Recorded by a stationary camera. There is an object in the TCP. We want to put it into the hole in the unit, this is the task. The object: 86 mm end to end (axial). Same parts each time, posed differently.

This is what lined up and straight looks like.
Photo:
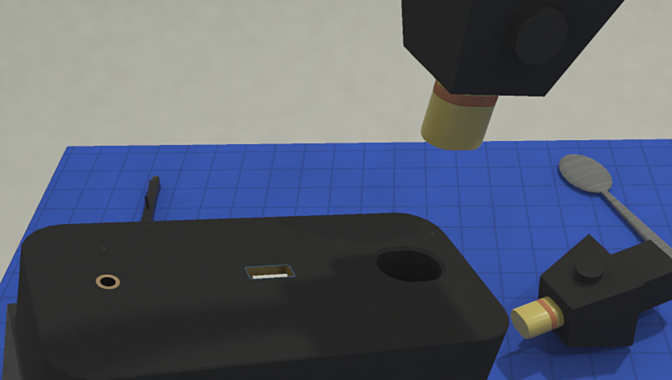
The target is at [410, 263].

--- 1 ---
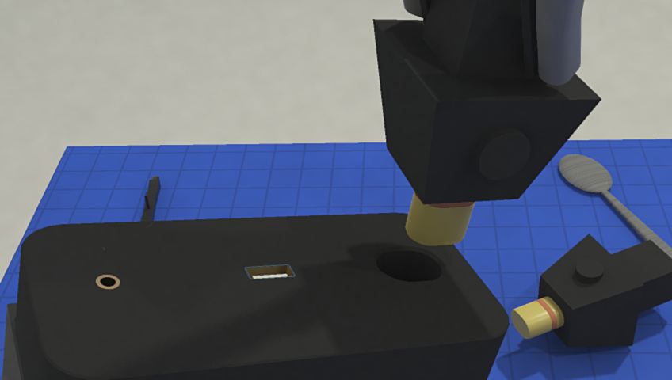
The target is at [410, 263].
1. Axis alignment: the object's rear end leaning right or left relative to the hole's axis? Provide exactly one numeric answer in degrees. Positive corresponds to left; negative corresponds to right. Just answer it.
2

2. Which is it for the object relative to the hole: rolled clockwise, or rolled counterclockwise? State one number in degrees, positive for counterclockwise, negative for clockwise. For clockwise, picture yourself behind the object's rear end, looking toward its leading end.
-4

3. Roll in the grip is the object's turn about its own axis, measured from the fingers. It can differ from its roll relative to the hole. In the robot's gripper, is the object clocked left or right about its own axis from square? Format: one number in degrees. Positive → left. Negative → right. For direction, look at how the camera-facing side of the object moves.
30

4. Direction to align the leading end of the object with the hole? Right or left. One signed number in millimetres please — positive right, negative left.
-3.8
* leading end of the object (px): [434, 232]
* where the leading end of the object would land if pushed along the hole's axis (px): [423, 266]

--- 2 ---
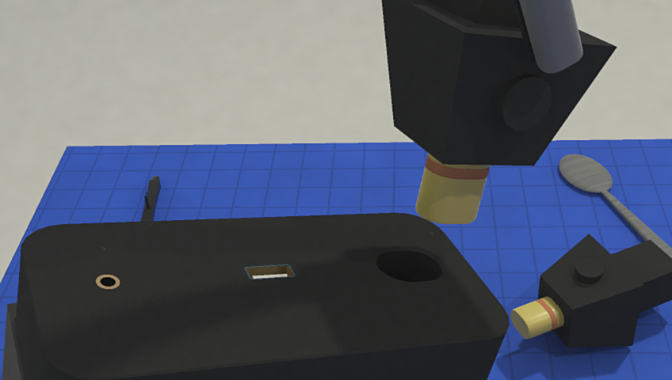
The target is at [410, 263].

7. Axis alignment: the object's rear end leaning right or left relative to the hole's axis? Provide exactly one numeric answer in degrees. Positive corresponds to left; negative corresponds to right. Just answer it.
4

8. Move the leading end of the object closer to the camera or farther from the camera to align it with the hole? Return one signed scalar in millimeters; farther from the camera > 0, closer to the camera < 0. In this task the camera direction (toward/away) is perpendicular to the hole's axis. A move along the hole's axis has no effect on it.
4.9

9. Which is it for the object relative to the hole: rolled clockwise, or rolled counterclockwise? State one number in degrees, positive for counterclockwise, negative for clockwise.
0

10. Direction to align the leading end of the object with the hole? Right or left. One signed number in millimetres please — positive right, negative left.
-4.9
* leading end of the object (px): [445, 214]
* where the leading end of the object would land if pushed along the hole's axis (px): [423, 278]

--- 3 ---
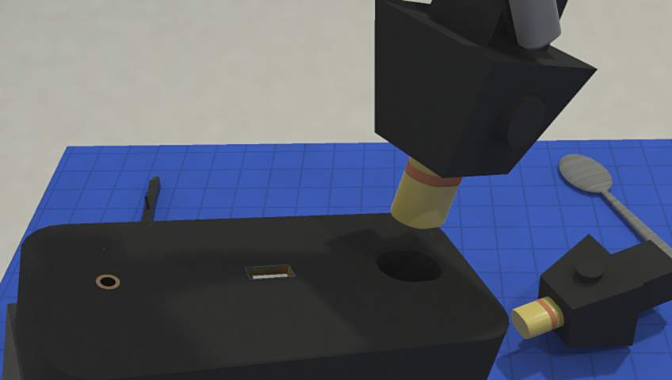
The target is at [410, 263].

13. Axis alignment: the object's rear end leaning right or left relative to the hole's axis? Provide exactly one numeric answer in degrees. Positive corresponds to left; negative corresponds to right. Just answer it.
-3

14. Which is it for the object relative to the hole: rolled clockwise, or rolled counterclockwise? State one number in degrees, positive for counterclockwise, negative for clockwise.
16

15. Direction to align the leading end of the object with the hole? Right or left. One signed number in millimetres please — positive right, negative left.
2.1
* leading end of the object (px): [416, 217]
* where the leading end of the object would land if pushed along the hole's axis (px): [402, 261]

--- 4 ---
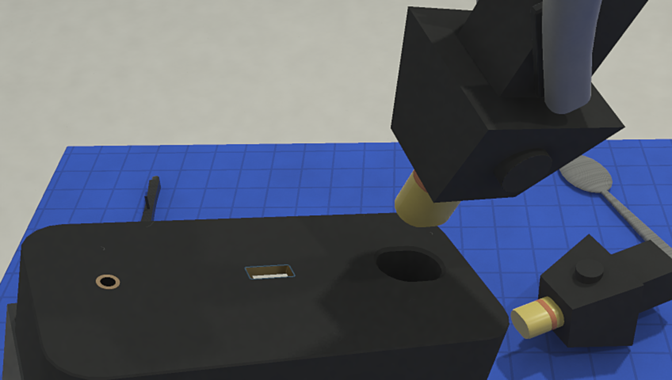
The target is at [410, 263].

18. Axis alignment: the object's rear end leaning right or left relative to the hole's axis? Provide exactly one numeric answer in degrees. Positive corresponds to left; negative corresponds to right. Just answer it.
-12

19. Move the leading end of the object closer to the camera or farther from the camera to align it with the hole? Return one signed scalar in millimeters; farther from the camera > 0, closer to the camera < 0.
-3.9

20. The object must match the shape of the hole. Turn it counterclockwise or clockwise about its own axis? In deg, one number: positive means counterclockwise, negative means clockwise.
-6

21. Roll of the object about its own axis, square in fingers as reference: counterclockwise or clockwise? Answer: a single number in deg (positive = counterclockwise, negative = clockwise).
0

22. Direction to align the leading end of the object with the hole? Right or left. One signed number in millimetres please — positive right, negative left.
1.7
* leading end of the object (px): [420, 210]
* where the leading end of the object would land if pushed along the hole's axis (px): [406, 254]

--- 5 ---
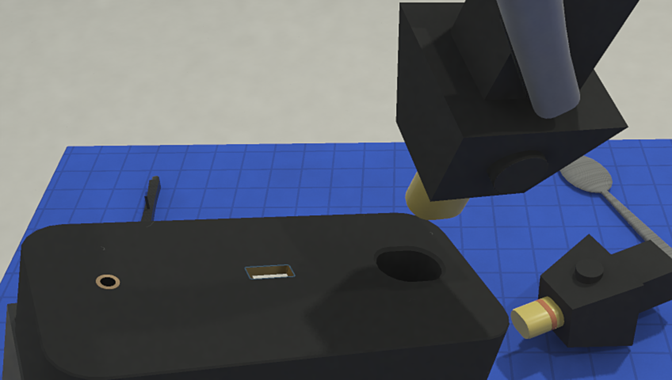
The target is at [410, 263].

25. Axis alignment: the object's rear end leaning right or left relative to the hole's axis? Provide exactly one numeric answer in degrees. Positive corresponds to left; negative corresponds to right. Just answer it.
-8

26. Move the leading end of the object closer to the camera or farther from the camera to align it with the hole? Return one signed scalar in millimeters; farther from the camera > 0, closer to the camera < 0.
-2.3

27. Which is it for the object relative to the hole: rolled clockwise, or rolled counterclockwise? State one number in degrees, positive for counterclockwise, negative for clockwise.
0

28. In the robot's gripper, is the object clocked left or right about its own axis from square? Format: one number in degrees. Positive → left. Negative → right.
0

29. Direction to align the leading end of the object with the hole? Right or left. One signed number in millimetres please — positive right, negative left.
-0.9
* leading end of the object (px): [433, 202]
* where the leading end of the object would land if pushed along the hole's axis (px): [414, 260]

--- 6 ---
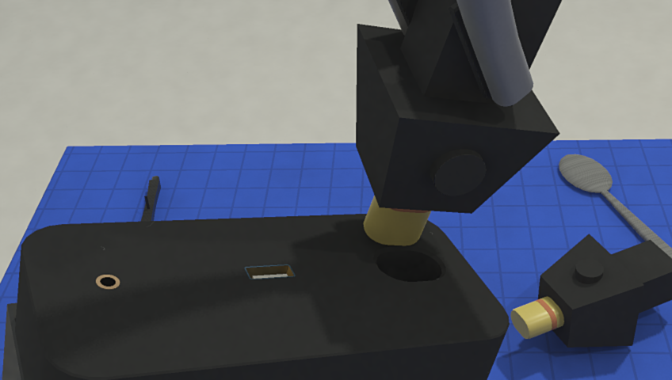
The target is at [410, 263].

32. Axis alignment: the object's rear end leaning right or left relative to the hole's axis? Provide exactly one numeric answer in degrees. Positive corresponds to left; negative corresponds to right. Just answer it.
-5

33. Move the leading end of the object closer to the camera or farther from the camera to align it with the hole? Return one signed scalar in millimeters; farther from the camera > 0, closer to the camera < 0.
-8.2

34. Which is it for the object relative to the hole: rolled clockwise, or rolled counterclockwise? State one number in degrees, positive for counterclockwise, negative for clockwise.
-8

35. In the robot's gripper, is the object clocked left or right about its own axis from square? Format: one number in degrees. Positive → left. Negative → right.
17

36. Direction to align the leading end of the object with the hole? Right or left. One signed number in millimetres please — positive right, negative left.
7.9
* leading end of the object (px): [390, 231]
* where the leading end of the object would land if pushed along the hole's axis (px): [388, 240]

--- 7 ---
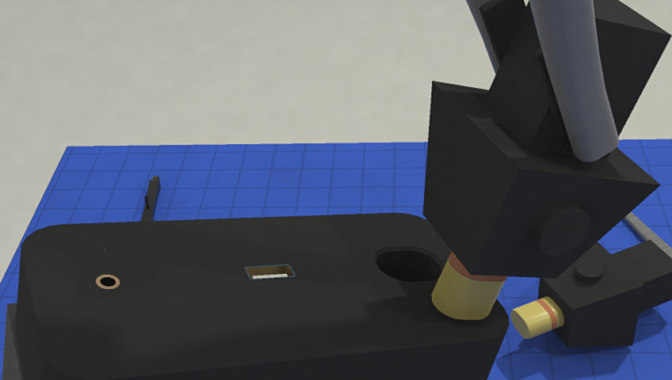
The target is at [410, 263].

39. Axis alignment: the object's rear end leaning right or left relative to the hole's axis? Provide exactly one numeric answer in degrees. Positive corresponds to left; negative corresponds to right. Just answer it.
-5

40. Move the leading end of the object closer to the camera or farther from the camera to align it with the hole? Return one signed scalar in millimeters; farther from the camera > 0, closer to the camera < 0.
13.4

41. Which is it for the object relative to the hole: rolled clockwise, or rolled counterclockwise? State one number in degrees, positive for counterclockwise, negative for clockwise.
0

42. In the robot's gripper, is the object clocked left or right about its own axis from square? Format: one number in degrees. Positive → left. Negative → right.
0

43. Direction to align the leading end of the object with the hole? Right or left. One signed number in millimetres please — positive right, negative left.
-16.4
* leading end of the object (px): [459, 306]
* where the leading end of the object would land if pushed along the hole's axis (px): [458, 309]
